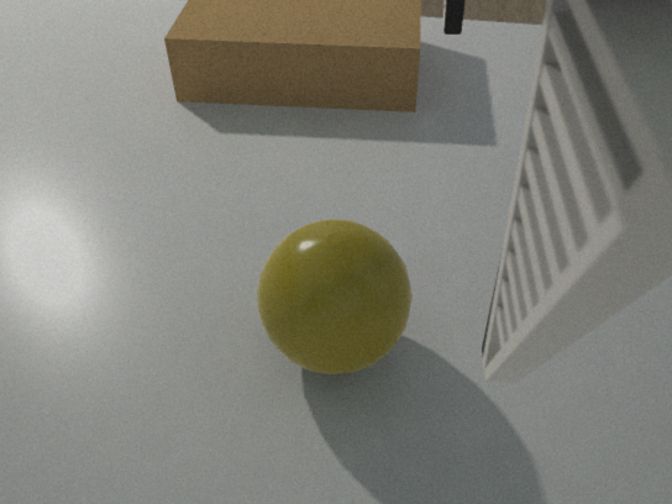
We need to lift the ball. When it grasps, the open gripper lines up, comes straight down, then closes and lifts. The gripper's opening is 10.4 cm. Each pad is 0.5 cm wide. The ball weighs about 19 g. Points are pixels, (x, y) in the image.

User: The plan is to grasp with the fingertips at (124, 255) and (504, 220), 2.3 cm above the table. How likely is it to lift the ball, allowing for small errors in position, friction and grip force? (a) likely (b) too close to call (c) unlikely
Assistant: c
